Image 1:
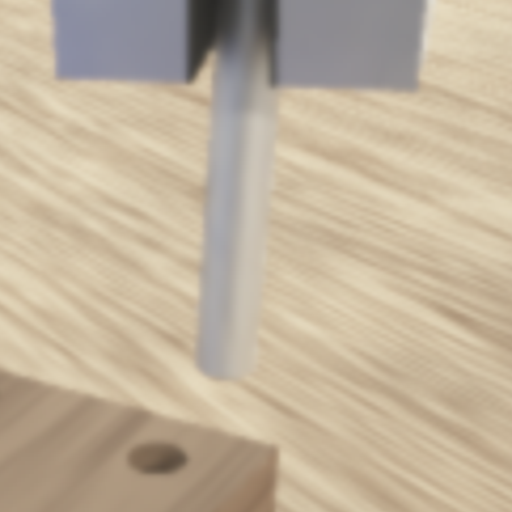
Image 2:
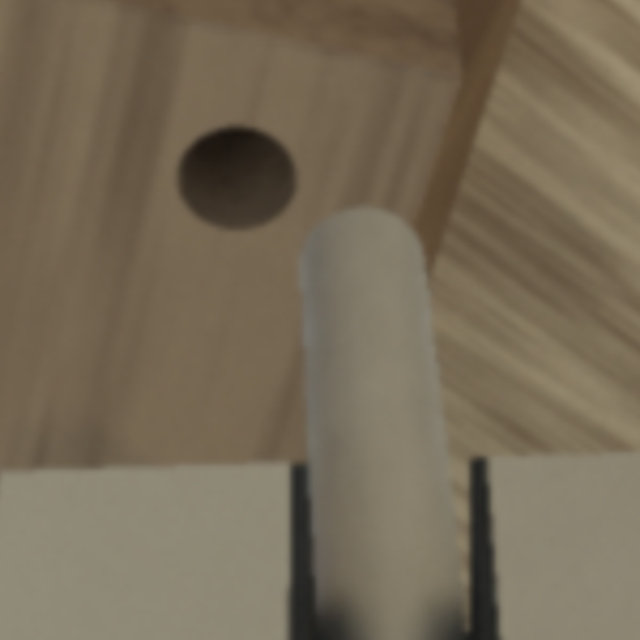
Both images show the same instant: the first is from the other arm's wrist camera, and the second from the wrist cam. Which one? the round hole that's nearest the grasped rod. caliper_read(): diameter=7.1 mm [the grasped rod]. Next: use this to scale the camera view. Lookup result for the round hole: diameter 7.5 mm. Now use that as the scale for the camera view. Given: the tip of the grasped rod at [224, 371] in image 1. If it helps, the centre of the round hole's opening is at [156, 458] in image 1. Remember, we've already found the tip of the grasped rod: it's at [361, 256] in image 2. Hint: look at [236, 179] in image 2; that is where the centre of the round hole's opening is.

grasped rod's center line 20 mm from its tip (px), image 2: [376, 442]
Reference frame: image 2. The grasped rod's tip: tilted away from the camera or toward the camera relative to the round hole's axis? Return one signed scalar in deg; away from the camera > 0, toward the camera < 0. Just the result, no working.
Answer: 5
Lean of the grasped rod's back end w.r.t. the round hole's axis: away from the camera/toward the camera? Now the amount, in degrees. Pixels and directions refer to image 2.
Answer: 5° toward
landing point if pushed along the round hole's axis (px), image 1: [220, 458]
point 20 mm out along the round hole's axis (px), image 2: [230, 366]
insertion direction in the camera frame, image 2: [0.01, -0.65, 0.76]
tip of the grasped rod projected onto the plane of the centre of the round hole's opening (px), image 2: [357, 150]
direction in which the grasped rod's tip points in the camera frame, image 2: [0.00, -0.59, 0.81]
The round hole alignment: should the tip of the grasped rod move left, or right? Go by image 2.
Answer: left
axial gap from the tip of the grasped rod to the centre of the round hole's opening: 12 mm
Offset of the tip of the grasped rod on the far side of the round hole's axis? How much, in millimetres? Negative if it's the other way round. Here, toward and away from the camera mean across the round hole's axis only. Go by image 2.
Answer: -2
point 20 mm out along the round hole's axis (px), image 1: [157, 307]
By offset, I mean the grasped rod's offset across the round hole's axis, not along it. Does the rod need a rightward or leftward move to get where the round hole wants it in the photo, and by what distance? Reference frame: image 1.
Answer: Leftward, 8 mm
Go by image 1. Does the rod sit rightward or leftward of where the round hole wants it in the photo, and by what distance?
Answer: Rightward, 8 mm
